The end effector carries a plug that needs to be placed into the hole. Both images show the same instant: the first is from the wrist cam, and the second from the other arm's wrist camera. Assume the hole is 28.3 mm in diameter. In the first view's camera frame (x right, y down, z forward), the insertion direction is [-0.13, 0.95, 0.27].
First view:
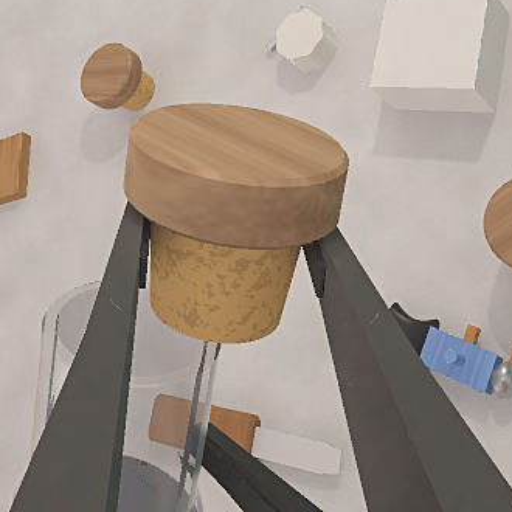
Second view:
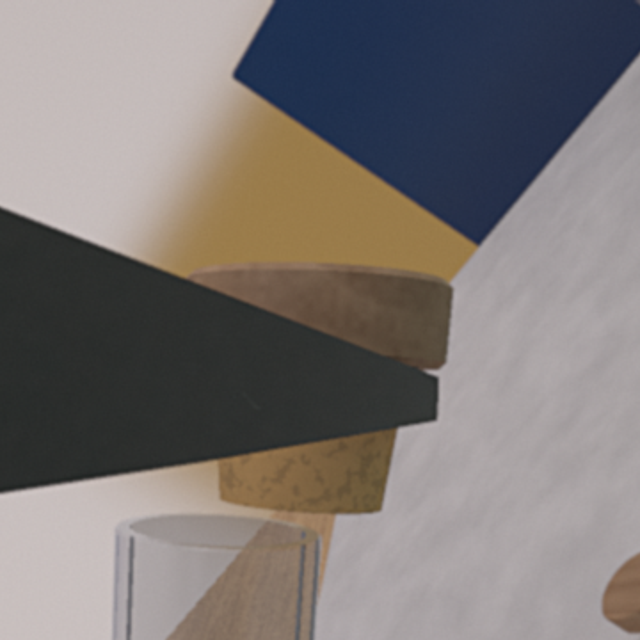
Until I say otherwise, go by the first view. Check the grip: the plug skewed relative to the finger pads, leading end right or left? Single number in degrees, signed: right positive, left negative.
-4
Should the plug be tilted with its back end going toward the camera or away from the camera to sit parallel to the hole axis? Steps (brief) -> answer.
Leading end at (215, 305)
30 mm back along its center line: (237, 154)
If it were straight, that would be at (239, 156)
The difference has a component of 2.6 px away from the camera
At about 2.19 px/mm, that's 2.6 / 2.19 = 1.2 mm
Its back end leans asin(1.2 / 30) = 2° that way, so its leading end points toward the camera
=> Toward
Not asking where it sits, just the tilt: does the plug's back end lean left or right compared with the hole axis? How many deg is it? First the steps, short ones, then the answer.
Leading end at (215, 305)
30 mm back along its center line: (237, 154)
If it were straight, that would be at (239, 156)
The difference has a component of 2.0 px left
At about 5.69 px/mm, that's 2.0 / 5.69 = 0.4 mm
Its back end leans asin(0.4 / 30) = 1° that way, so its leading end points right
=> Left, 1°
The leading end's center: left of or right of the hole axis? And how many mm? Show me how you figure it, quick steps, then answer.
Leading end at (215, 305), hole at (132, 327)
Gap along the axis ≈ 6.0 mm
Pushed straight in, it lands at (210, 333)
Its miss has a component of 78.2 px right
Scale that way ≈ 5.38 px/mm
Offset = 78.2 / 5.38 = 14.5 mm
=> Right, 14.5 mm
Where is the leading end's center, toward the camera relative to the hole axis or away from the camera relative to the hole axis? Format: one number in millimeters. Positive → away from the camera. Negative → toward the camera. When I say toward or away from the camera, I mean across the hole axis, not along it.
1.8
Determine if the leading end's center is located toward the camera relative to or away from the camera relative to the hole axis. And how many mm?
Away, 1.8 mm
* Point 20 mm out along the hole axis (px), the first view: (145, 230)
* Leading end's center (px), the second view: (299, 503)
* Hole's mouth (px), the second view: (217, 529)
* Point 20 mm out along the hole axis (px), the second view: (223, 404)
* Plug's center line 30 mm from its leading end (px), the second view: (315, 301)
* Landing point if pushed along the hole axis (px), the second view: (297, 542)
